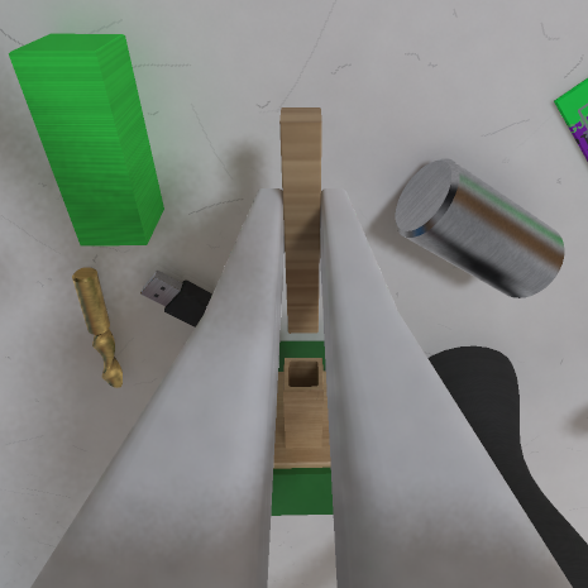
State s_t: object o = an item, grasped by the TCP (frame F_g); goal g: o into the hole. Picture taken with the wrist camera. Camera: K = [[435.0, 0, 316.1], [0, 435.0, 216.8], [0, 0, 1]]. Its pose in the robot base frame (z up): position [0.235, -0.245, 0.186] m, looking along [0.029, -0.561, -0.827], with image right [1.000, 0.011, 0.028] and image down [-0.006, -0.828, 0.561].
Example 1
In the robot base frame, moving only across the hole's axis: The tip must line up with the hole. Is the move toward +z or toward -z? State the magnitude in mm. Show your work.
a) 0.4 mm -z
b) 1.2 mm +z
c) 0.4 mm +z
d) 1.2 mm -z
Move to the right ≈ 0.1 mm, along [1.00, -0.01, 0.00]
Move away from the viewer ≈ 1.2 mm, along [0.00, 0.00, -1.00]
z: 0.1 × 0.0 + 1.2 × -1.0 = -1.2 mm
So: d

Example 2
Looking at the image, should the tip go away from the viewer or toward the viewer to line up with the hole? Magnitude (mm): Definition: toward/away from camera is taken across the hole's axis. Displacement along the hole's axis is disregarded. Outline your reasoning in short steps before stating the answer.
Tip at (303, 321), hole at (303, 373)
Gap along the axis ≈ 26.6 mm
Pushed straight in, it lands at (303, 376)
Its miss has a component of 3.0 px toward the viewer
Scale that way ≈ 2.54 px/mm
Offset = 3.0 / 2.54 = 1.2 mm
So: 1.2 mm away

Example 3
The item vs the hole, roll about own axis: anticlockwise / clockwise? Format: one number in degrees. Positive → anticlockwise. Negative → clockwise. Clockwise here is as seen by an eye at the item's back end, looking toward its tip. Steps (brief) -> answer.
Across its tip, its midline runs from (288, 321) to (317, 321)
Matched to the hole, that would run from (288, 321) to (317, 321)
So it's rolled about 0°
So: 0

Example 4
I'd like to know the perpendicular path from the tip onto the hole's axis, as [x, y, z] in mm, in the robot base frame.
[0.1, 0.0, -1.2]

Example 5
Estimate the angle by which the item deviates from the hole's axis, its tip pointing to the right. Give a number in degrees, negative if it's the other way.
0

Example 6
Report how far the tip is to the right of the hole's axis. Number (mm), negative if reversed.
-0.1

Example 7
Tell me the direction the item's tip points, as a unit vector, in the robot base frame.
[0.00, -1.00, 0.00]

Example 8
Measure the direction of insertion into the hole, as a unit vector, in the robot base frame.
[-0.01, -1.00, 0.00]

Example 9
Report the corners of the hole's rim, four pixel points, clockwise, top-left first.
(288, 361), (318, 360), (319, 386), (288, 386)

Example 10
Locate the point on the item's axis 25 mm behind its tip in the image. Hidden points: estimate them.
(302, 257)

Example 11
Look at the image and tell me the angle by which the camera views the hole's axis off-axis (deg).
36

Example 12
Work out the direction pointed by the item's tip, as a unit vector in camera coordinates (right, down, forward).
[-0.01, 0.83, 0.56]

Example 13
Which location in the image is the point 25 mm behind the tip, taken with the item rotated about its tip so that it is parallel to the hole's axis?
(303, 257)

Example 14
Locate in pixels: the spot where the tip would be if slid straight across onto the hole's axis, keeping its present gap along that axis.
(303, 318)
